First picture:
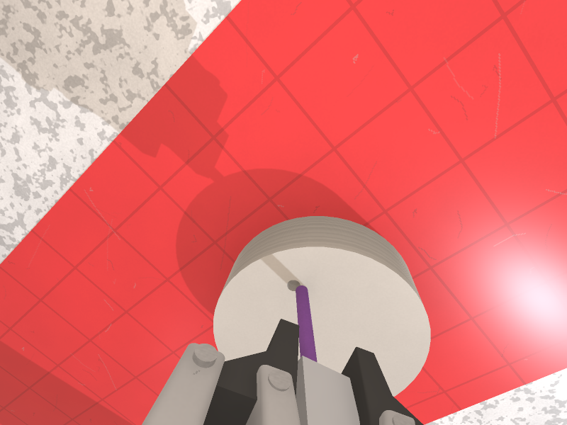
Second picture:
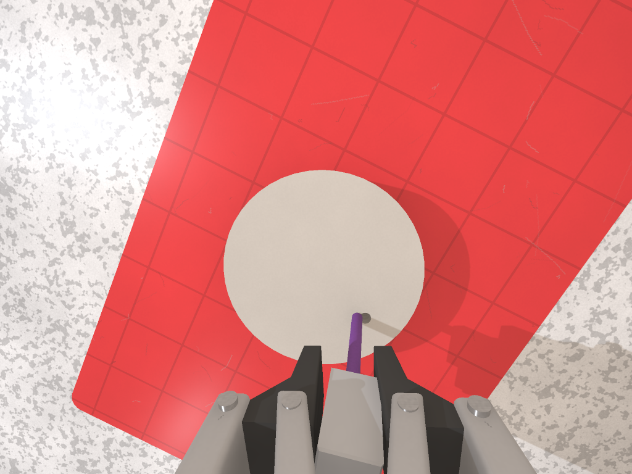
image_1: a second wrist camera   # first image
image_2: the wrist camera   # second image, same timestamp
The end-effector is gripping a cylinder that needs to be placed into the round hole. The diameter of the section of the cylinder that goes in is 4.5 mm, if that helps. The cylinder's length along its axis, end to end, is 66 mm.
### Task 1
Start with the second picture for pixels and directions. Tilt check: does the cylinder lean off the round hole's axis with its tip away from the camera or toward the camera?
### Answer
Toward

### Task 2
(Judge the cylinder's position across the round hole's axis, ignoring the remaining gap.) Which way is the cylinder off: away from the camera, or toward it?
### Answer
toward

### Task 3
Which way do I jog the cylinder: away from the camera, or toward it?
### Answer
away

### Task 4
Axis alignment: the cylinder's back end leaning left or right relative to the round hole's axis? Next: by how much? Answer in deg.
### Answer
Left, 6°

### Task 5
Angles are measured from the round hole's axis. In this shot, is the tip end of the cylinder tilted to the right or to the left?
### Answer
It's tilted to the right.
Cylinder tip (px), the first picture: (301, 290)
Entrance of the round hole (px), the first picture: (293, 285)
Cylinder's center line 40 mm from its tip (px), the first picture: (310, 381)
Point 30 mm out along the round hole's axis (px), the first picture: (285, 349)
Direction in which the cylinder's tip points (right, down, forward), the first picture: [0.00, -0.35, 0.94]
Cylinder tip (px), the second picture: (357, 317)
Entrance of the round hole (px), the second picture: (365, 318)
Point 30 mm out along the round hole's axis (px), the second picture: (372, 359)
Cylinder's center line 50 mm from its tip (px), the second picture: (349, 418)
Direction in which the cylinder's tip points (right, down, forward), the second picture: [0.16, -0.27, 0.95]
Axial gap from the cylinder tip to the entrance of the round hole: 0.4 mm
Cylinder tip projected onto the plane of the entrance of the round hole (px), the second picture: (357, 316)
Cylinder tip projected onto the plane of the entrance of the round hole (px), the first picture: (301, 290)

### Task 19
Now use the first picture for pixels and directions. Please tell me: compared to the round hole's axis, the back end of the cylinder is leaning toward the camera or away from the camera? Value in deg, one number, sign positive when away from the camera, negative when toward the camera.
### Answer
-3

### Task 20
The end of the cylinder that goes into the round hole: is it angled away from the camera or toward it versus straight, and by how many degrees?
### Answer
Away from the camera, 3°
